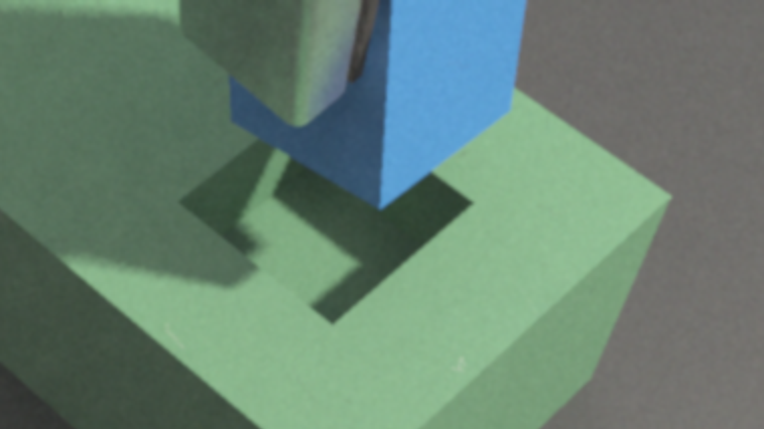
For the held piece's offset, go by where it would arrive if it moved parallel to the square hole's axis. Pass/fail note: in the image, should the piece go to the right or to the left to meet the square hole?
To the left
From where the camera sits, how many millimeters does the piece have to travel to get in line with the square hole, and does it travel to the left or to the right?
3.7 mm, to the left
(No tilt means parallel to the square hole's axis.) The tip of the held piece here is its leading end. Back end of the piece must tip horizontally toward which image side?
Right
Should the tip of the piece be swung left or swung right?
It should be swung left.
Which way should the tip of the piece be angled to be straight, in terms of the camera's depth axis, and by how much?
Away from the camera, 9°
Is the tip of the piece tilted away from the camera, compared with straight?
No
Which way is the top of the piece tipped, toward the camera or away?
away
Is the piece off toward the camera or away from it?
away
